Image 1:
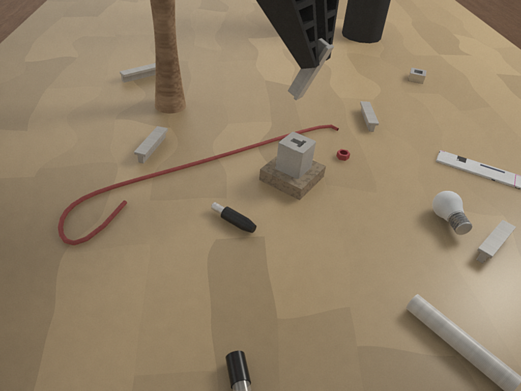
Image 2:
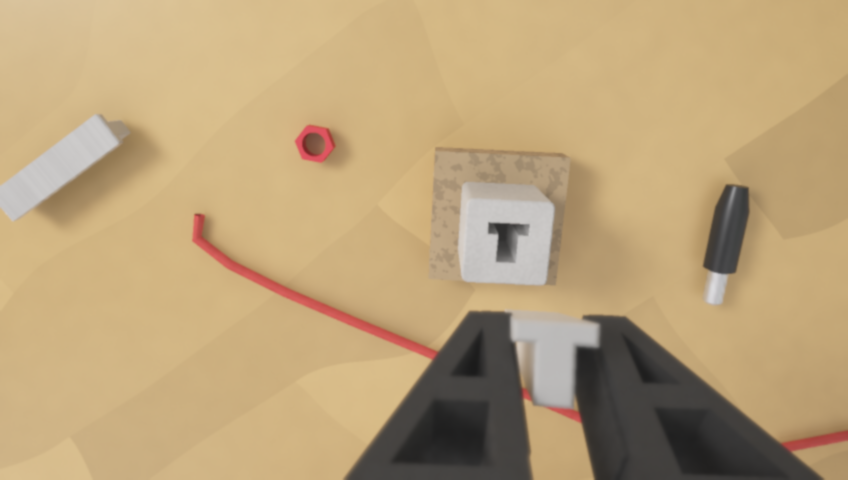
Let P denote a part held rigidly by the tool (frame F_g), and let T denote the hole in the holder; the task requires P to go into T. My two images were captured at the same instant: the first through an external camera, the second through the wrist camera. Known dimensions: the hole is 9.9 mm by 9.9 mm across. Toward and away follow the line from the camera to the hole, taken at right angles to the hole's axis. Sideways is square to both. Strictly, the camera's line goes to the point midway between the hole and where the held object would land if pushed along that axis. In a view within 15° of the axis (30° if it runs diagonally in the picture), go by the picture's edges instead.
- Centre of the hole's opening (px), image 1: (297, 141)
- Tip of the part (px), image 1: (294, 94)
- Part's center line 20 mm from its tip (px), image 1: (308, 71)
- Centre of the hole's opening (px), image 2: (507, 243)
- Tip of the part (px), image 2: (529, 336)
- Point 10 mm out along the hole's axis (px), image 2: (513, 255)
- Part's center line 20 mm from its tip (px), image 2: (538, 346)
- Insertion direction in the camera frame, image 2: [0.02, -0.27, 0.96]
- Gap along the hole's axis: 35.2 mm
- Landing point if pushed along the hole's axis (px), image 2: (506, 274)
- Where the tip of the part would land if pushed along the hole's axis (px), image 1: (288, 138)

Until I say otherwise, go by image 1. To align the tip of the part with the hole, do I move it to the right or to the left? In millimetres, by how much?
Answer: Right, 7.2 mm

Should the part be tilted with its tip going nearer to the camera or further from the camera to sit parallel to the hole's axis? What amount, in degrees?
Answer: Nearer, 4 degrees

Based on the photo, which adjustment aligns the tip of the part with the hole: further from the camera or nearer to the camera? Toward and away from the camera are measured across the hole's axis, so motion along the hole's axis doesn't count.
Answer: Nearer

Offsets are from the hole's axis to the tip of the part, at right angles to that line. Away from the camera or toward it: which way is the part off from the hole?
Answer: away

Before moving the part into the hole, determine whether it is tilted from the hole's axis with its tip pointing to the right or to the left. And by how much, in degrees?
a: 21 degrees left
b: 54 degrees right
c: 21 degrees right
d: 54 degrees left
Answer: a

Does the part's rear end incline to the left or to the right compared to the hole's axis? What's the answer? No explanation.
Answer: Right

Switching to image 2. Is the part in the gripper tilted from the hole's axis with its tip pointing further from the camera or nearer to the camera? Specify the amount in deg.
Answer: Further, 22 degrees

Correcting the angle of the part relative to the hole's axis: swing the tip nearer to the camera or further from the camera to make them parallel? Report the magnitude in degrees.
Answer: Nearer, 22 degrees
